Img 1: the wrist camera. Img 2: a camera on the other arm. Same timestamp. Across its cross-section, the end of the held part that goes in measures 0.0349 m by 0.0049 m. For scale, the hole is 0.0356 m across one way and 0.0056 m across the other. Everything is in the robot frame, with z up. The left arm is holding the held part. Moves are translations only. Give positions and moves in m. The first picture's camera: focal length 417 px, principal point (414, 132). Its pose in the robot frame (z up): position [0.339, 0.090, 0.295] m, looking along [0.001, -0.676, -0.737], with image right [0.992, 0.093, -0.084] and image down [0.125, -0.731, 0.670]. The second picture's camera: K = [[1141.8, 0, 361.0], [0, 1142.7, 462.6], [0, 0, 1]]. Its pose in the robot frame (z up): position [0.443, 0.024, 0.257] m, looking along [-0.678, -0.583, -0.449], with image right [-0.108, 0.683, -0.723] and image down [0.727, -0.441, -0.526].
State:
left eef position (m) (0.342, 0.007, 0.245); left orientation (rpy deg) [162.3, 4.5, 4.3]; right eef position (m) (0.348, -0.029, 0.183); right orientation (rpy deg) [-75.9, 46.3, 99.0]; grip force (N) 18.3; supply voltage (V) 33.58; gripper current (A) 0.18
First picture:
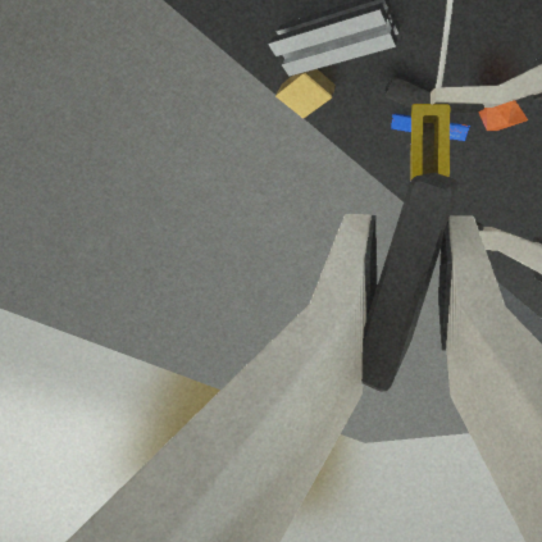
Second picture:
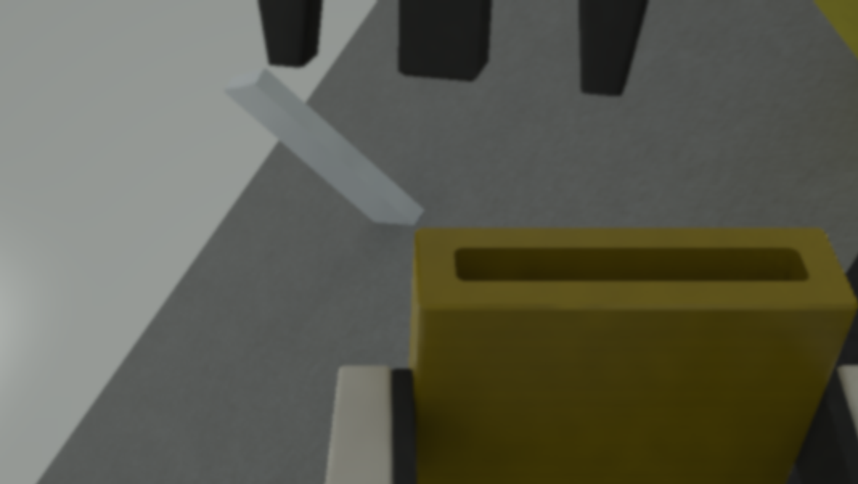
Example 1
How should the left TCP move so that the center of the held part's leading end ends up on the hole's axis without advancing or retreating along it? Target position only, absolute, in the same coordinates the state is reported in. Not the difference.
(0.339, 0.021, 0.231)
